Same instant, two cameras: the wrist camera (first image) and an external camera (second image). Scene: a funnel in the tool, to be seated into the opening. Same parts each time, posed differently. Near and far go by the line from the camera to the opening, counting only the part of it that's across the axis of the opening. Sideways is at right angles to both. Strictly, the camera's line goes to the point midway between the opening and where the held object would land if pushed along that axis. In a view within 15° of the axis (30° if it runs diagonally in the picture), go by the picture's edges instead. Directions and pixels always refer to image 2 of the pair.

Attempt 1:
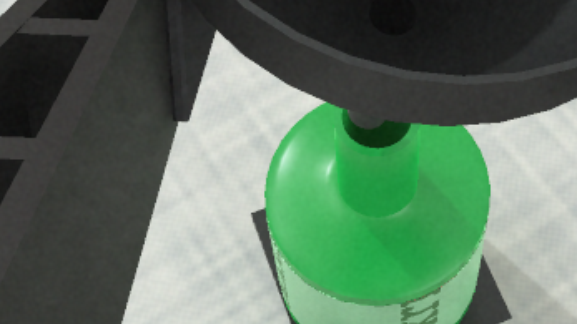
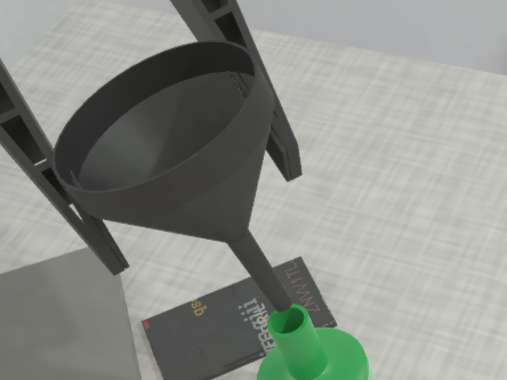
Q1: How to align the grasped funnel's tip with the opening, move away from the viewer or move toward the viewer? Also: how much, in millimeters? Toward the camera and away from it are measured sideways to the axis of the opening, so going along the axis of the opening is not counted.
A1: toward, 1.9 mm
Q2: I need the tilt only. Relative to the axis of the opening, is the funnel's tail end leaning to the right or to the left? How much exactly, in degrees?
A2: left, 7°
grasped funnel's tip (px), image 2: [283, 304]

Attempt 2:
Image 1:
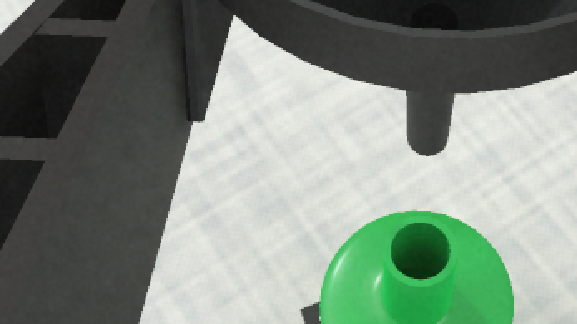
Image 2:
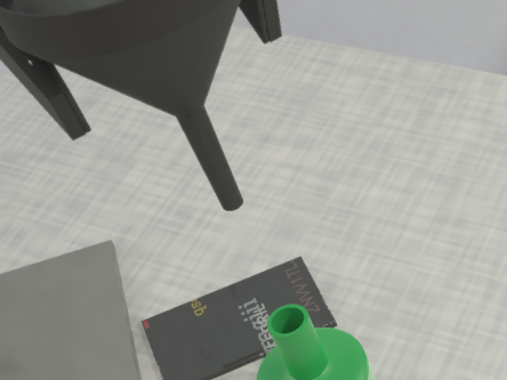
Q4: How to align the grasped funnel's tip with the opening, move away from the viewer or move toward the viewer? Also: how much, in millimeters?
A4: toward, 1.7 mm
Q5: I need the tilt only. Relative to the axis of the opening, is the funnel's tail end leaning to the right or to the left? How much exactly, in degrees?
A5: 0°
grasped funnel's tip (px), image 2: [232, 203]
